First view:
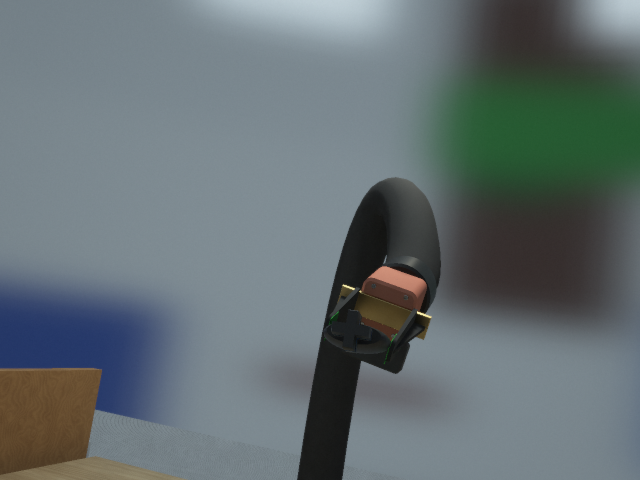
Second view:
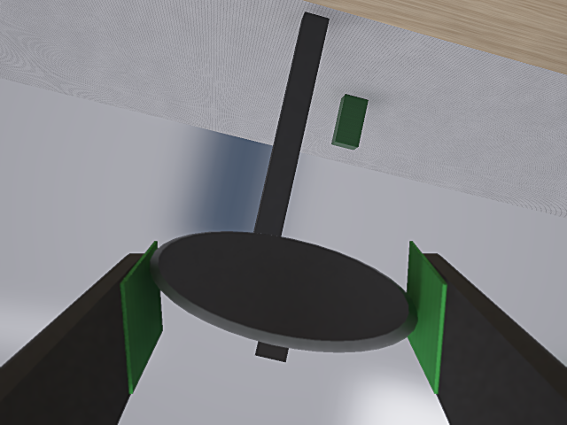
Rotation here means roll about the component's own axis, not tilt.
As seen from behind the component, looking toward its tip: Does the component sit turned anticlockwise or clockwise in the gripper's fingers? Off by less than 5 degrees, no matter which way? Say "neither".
Clockwise
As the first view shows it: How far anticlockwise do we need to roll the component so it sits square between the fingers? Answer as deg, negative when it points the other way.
-13
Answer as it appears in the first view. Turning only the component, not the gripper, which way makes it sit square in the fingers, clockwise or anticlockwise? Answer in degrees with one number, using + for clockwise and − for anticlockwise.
+13
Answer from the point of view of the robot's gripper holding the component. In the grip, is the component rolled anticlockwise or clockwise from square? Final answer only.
Clockwise
